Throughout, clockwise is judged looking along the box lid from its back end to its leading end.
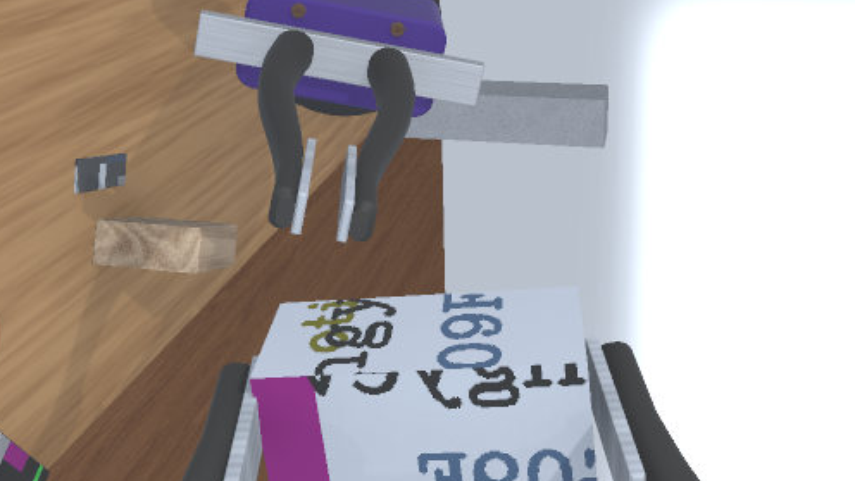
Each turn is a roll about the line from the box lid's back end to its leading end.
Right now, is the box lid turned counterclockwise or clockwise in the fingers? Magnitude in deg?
counterclockwise, 4 degrees
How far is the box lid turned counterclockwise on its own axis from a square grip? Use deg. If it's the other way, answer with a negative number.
4
